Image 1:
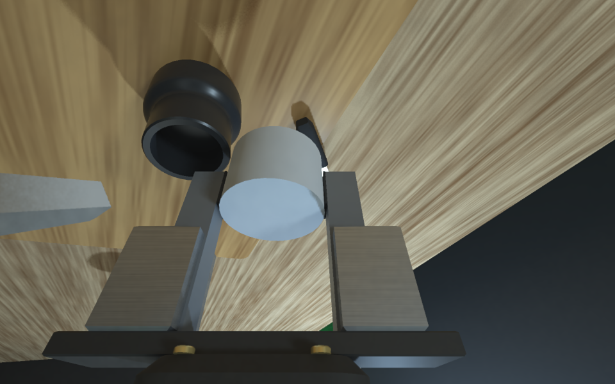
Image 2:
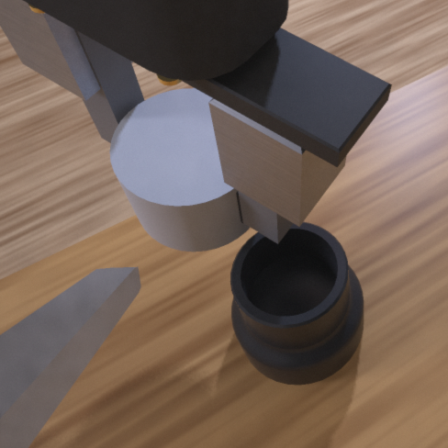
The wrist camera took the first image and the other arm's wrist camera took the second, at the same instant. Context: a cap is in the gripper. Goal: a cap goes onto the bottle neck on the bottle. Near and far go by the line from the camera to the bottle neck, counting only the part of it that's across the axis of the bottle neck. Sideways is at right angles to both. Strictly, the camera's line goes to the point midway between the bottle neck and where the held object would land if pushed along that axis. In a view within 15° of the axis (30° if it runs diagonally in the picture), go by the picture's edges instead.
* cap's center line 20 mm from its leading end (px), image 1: (274, 193)
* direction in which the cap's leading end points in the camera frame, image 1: [0.00, -0.76, 0.65]
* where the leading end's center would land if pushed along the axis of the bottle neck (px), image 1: (276, 155)
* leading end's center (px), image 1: (277, 162)
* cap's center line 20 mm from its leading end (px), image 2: (192, 163)
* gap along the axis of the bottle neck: 5.2 mm
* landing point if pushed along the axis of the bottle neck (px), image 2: (205, 203)
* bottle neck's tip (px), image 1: (188, 153)
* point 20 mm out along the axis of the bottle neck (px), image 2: (281, 238)
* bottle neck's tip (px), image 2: (289, 269)
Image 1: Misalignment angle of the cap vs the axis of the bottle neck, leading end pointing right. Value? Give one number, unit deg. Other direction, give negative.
8
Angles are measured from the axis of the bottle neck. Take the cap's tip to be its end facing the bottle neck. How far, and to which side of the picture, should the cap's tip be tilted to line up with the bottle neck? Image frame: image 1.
8° to the left
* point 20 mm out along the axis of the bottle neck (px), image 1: (181, 184)
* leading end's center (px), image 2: (201, 195)
